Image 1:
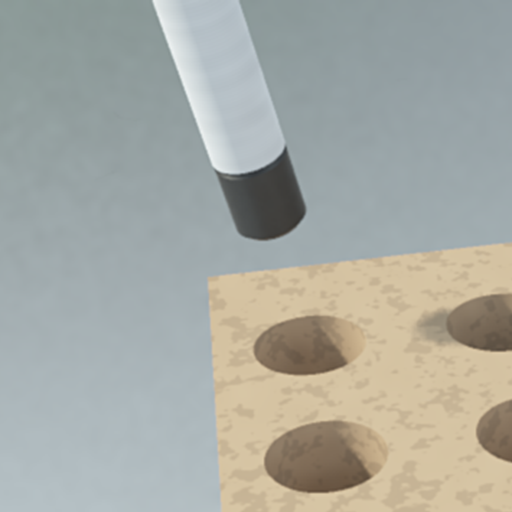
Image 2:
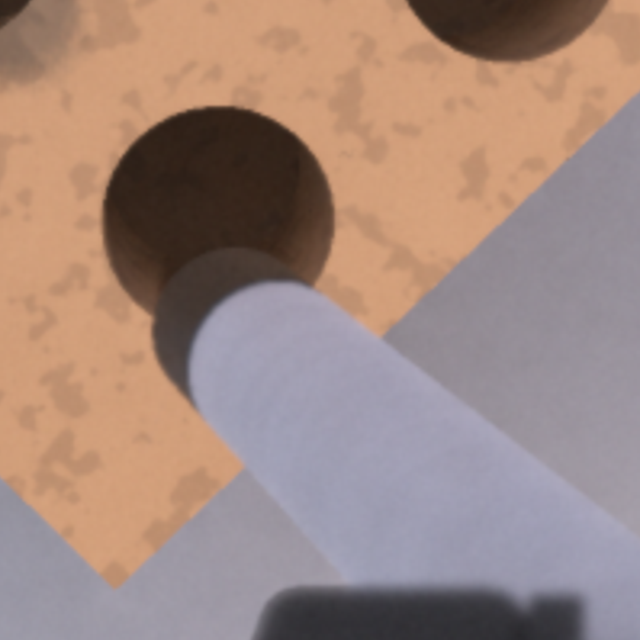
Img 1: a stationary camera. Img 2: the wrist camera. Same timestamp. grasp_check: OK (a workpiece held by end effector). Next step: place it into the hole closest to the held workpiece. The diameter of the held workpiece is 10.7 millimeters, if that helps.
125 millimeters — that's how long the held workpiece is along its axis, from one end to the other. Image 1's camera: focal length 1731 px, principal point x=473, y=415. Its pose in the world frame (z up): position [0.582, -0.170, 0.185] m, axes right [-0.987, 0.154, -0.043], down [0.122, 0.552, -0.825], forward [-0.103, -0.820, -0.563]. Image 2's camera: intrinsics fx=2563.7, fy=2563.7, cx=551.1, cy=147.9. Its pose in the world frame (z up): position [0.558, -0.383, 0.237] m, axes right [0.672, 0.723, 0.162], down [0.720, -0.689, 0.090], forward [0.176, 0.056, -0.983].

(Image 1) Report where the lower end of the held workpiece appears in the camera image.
x=272, y=222

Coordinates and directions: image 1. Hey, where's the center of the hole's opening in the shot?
x=309, y=344

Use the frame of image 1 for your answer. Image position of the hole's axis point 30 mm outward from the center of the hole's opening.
x=289, y=165

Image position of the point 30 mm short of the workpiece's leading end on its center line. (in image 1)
x=211, y=43

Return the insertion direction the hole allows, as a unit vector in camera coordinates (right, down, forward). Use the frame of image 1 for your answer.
[0.04, 0.83, 0.56]

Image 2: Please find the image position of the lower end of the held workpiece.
x=228, y=324

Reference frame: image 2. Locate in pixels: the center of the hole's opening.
x=218, y=221

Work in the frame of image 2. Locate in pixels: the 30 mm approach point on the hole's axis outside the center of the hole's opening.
x=235, y=278

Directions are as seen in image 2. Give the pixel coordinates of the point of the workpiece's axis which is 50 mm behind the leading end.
x=465, y=545

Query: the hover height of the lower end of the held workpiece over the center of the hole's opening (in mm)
19.6 mm

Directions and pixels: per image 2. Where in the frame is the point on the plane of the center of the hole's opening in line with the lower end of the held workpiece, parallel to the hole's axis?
x=218, y=282

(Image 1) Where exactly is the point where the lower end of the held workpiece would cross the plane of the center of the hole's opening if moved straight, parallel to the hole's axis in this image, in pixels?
x=286, y=336

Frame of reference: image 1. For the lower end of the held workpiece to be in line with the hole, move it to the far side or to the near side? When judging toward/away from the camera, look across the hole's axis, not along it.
near side

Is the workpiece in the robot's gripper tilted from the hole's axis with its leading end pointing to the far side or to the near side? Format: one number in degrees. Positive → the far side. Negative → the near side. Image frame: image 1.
+5.6

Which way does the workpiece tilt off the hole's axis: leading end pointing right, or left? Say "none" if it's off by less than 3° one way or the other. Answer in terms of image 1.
right

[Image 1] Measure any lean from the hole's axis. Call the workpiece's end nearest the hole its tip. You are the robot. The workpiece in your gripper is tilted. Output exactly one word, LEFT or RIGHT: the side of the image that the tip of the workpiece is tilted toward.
RIGHT
